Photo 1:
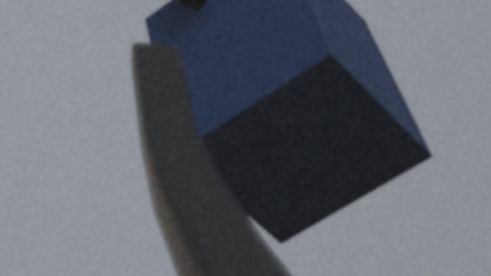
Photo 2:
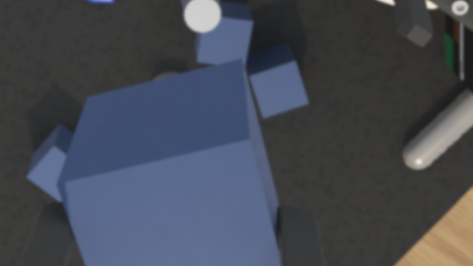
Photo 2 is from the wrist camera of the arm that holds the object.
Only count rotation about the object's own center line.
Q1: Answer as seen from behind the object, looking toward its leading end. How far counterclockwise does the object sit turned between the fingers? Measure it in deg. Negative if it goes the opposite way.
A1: 15

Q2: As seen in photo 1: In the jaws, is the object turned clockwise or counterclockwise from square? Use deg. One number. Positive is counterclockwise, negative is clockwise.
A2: -15

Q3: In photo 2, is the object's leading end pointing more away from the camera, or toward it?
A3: Away
